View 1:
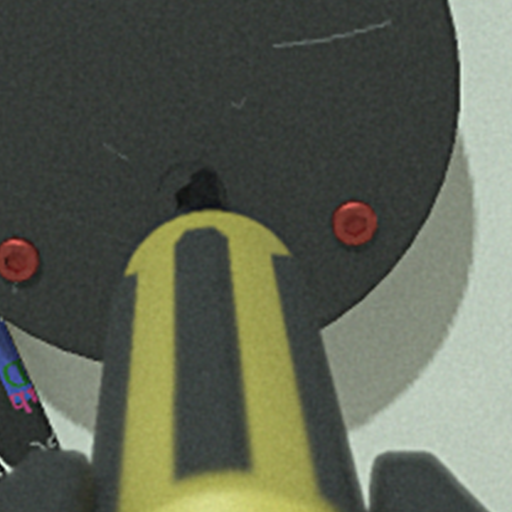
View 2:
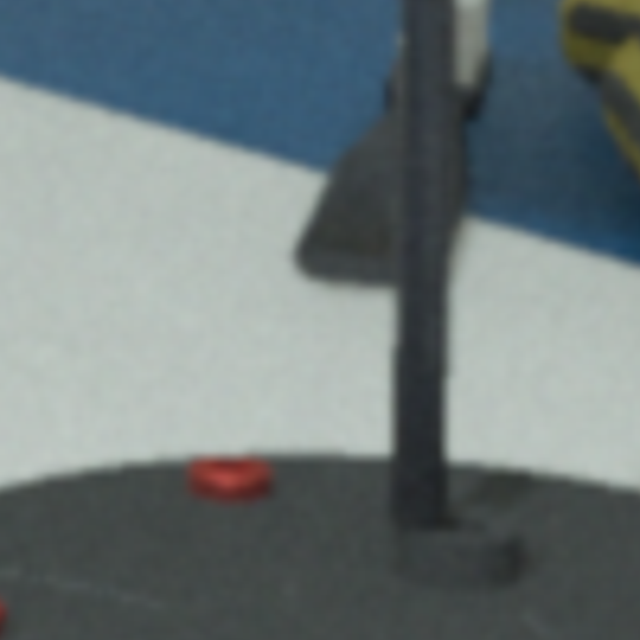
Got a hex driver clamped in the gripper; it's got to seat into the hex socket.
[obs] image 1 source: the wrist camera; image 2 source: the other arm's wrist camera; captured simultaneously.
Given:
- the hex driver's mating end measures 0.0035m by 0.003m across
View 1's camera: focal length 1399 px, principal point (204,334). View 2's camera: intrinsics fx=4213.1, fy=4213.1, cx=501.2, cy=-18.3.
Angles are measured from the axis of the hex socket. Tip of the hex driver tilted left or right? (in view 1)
Left
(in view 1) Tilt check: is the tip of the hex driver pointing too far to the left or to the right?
left
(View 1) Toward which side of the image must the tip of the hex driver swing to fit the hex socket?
Right
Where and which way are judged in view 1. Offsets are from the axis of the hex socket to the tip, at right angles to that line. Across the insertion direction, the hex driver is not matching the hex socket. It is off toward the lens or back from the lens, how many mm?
Toward the lens, 2.5 mm.
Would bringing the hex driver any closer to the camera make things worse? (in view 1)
Yes
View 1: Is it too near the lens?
Yes
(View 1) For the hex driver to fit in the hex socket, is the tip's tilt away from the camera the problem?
Yes
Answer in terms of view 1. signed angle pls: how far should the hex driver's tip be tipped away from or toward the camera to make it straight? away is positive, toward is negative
-2°
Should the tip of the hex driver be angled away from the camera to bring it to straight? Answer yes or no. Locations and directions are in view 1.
no
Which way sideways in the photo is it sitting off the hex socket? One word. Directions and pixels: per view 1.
right
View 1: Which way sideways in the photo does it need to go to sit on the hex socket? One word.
left
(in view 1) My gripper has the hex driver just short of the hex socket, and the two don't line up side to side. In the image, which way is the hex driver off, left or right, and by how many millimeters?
Right, 1.4 mm
